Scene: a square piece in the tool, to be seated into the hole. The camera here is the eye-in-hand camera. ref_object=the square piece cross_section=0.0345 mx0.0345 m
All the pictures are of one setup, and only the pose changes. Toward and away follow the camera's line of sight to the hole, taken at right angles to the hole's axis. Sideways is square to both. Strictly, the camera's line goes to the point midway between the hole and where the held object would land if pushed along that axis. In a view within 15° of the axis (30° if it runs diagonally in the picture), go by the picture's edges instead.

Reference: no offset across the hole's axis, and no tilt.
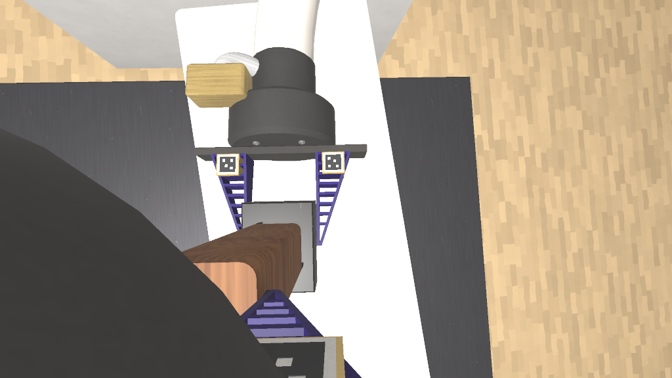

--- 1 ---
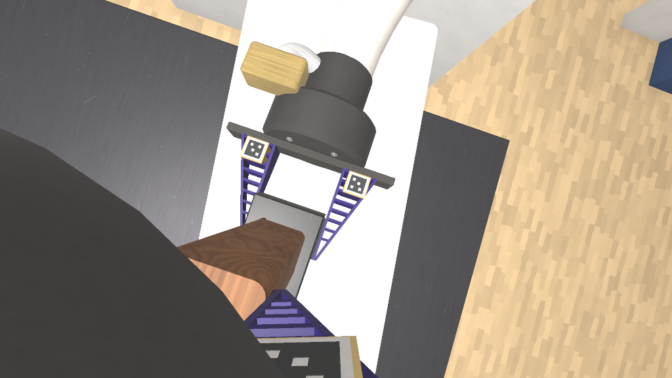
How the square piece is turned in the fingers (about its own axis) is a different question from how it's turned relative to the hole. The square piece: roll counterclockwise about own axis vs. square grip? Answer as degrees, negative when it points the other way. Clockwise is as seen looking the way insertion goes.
-20
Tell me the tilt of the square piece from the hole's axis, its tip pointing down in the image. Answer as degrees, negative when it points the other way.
0
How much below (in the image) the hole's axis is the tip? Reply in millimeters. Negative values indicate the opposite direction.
+0.1
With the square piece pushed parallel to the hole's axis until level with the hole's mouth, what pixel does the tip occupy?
(274, 248)

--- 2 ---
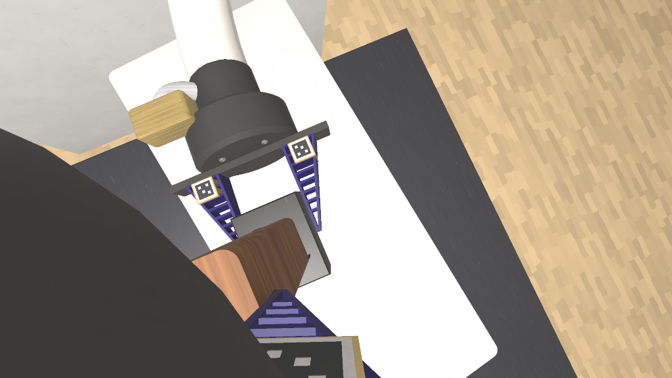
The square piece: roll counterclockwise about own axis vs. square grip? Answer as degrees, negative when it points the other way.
+22
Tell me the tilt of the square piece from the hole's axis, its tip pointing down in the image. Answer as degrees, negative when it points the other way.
0
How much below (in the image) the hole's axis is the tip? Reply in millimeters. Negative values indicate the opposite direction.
+0.1
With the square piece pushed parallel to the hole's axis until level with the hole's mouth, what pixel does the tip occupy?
(280, 246)

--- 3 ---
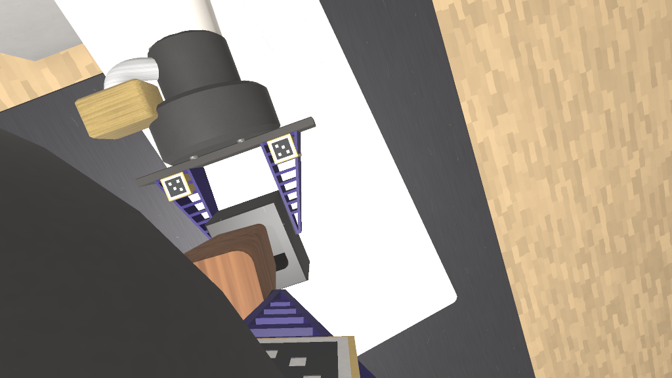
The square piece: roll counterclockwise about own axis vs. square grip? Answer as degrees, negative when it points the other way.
+14
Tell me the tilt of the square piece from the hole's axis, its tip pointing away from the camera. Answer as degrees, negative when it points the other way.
+19
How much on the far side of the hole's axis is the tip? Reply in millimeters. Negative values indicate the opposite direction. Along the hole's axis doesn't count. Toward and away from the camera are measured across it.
-1.2
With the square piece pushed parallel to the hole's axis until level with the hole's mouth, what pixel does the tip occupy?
(248, 247)

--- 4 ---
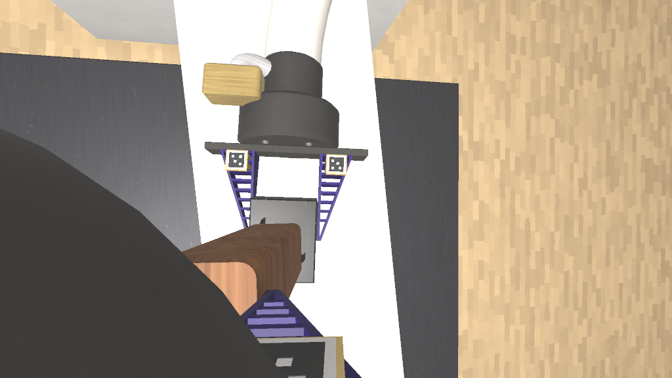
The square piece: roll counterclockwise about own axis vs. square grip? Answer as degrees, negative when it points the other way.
0
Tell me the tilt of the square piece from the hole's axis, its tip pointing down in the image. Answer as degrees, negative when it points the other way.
+2
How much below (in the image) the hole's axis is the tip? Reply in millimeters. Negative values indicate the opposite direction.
+0.5
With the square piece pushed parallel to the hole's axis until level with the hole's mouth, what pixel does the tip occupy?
(279, 241)

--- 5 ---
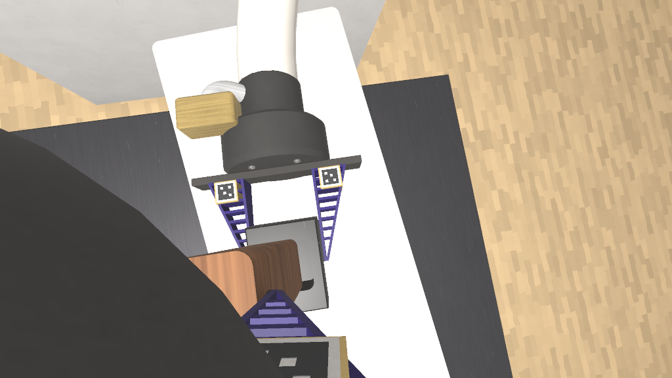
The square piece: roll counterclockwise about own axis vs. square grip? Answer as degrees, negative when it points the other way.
+7
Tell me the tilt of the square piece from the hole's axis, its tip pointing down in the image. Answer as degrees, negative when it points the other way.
+5
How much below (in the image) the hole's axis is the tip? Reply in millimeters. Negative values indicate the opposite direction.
-2.1
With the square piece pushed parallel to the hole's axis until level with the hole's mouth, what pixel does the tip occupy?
(276, 264)
